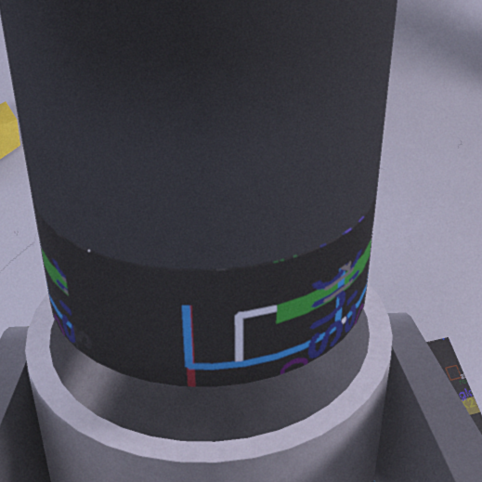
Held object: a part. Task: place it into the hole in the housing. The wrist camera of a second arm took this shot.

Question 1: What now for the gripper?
It's lined up and straight, so push it straight in.
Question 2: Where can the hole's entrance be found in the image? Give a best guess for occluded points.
(211, 323)
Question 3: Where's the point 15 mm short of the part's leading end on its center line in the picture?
(206, 154)
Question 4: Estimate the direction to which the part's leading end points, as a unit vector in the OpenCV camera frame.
[-0.02, 0.83, 0.56]
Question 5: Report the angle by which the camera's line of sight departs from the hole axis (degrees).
51
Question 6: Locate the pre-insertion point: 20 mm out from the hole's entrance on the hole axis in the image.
(206, 160)
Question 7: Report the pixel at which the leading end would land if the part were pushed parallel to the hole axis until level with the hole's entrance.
(211, 323)
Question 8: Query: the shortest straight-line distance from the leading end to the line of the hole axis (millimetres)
0.0
